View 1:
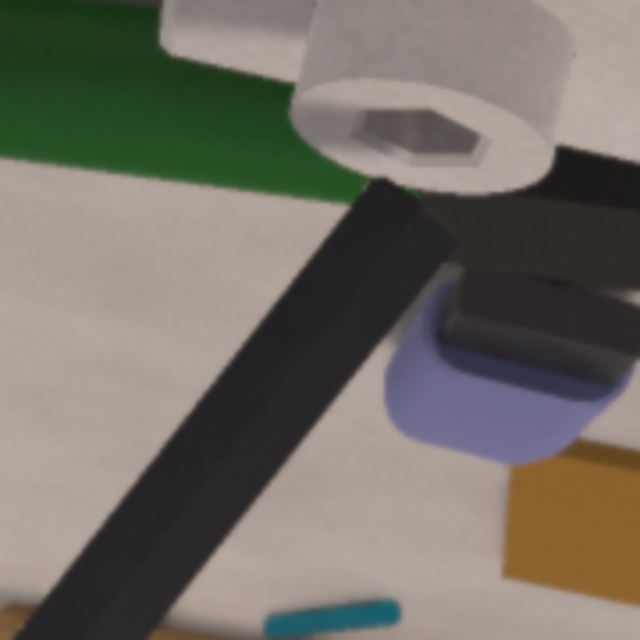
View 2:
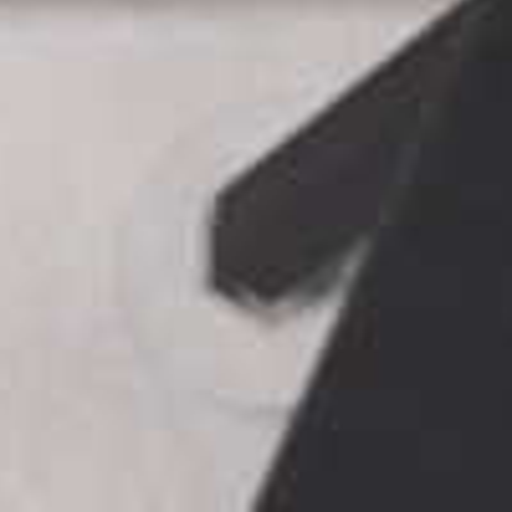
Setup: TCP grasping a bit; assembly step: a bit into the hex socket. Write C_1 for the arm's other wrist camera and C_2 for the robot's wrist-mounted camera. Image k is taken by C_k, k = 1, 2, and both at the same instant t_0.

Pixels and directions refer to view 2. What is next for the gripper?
Tilt the bit's rear end 23° to the left and 17° toward the bottom of the picture, pivoting on its tip. Twist it 5° anticlockwise, as seen from its rear end. Move the bit 0.8 mm to the right. Then slide it straight in.
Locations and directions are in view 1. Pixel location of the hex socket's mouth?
(419, 138)
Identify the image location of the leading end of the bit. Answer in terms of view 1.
(419, 204)
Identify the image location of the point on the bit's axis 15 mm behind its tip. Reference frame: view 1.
(255, 413)
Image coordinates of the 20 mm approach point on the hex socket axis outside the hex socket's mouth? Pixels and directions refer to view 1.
(343, 468)
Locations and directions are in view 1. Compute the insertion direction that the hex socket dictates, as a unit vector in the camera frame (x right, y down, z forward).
[0.25, -0.93, 0.26]
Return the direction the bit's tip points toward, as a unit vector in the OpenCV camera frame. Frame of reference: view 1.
[0.61, -0.79, -0.08]
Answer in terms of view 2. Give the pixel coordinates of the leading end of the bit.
(266, 239)
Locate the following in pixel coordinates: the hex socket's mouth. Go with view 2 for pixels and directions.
(277, 245)
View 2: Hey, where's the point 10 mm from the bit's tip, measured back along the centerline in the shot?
(369, 160)
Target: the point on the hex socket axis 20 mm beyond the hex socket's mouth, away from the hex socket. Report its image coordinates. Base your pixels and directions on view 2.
(308, 210)
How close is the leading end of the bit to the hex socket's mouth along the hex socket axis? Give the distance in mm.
3.9 mm
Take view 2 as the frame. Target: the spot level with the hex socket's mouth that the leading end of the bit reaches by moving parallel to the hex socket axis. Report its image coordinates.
(260, 245)
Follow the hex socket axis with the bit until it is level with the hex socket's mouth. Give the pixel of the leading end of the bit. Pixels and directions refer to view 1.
(433, 142)
